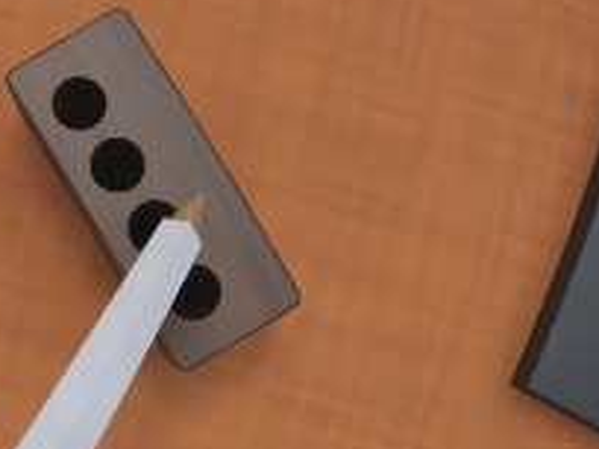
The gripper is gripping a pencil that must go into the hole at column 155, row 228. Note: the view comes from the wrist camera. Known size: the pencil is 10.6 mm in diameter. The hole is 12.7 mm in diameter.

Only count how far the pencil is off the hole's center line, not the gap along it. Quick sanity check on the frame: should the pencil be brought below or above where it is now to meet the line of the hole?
Below
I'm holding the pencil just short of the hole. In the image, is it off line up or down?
up
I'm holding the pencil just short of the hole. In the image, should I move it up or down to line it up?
down
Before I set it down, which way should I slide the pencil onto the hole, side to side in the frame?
Left
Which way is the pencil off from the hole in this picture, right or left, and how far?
Right, 10.1 mm
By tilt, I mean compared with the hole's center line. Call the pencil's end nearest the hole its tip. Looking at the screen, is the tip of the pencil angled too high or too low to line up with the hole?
Too high
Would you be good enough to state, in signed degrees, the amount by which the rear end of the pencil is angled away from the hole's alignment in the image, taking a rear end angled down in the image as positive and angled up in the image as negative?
+29°
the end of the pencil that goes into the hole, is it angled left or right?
right
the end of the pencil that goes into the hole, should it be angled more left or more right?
left
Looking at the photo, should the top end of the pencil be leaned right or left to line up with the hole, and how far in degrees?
Right, 17°
